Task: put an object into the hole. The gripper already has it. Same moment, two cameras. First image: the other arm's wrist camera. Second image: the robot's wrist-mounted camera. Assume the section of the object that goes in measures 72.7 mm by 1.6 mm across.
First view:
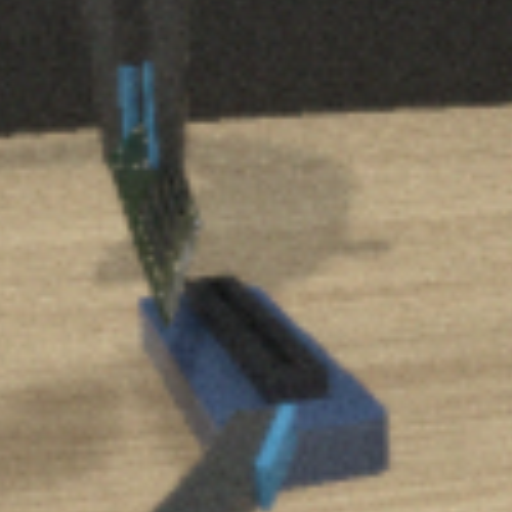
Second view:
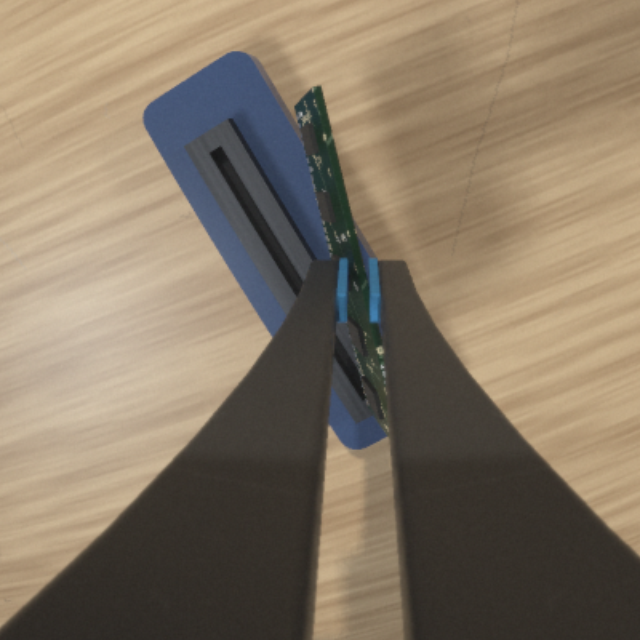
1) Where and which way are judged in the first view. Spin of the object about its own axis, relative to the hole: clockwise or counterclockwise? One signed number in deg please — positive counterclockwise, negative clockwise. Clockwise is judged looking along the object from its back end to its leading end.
-17.5

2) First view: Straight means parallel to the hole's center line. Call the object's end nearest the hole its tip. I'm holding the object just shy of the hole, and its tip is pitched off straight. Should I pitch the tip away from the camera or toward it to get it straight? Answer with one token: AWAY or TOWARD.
TOWARD

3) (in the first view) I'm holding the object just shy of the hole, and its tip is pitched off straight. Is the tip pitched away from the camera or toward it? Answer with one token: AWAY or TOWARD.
AWAY

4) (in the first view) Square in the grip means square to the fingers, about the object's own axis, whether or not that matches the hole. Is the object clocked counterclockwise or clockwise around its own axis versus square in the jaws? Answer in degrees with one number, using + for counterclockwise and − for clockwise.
13.6

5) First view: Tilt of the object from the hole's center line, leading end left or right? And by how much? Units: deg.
right, 14.2 degrees

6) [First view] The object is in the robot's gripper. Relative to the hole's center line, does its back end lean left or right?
left

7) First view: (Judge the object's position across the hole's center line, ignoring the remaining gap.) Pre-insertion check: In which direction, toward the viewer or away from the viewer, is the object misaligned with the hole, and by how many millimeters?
Toward the viewer, 3 mm

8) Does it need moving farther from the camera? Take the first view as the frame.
Yes.
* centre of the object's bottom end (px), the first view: (185, 271)
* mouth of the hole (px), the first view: (247, 318)
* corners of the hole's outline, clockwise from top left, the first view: (205, 281), (219, 279), (300, 365), (283, 367)
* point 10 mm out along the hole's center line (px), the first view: (244, 276)
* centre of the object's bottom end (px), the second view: (334, 260)
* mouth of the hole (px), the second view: (292, 277)
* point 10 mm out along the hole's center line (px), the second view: (287, 288)
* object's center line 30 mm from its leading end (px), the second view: (358, 276)
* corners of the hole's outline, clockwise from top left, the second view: (209, 152), (220, 145), (374, 395), (362, 401)
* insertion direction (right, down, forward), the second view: [0.04, -0.12, 0.99]
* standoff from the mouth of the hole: 13 mm
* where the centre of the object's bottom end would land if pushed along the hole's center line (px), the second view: (338, 249)
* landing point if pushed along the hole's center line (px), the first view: (189, 326)
